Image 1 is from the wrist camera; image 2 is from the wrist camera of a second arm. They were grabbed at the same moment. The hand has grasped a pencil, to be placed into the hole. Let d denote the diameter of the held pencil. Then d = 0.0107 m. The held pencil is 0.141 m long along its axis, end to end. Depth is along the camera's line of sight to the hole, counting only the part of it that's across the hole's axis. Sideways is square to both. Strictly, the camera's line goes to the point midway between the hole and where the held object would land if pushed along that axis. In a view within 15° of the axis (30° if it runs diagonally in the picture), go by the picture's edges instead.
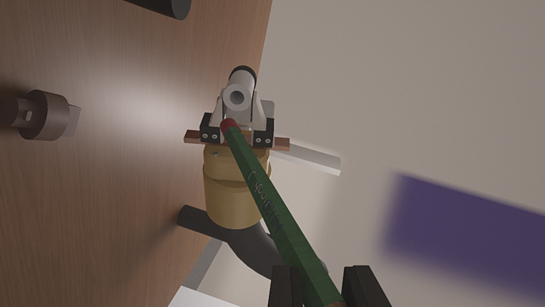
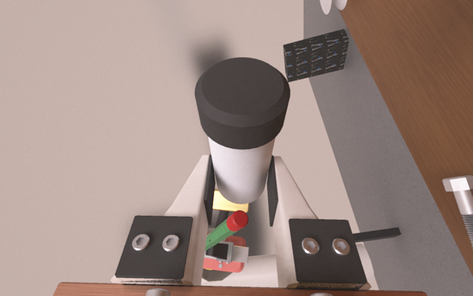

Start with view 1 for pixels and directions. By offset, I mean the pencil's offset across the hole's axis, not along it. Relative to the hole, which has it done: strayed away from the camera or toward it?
away

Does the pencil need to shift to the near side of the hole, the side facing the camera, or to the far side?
near

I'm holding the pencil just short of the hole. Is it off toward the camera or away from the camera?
It's off away from the camera.

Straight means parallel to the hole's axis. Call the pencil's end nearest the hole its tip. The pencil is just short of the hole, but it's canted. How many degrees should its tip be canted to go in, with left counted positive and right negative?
-17°

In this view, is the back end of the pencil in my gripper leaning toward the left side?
No

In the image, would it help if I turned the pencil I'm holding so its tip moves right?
Yes

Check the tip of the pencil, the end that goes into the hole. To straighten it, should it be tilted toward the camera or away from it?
Toward the camera
